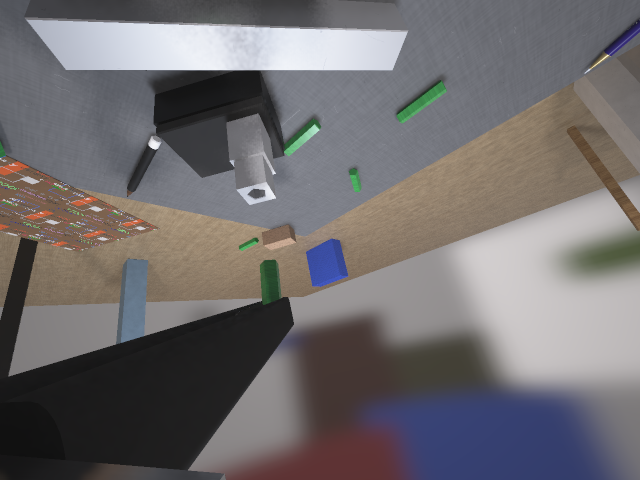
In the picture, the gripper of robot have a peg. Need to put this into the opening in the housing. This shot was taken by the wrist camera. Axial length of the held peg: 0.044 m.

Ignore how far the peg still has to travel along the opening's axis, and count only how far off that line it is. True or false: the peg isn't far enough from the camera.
False

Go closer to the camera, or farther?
Closer.

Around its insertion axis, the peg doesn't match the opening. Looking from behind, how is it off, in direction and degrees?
Counter-clockwise by 13°

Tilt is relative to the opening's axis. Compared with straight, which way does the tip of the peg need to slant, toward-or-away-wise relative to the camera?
Toward the camera

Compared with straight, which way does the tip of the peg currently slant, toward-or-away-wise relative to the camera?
Away from the camera

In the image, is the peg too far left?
No

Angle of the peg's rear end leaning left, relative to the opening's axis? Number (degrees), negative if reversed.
3

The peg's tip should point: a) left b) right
a
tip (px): (269, 262)
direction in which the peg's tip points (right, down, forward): [-0.16, -0.89, 0.43]
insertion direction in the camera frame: [-0.19, -0.92, 0.35]
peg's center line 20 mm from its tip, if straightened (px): (273, 294)
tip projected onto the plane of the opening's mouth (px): (260, 198)
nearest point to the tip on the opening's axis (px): (265, 260)
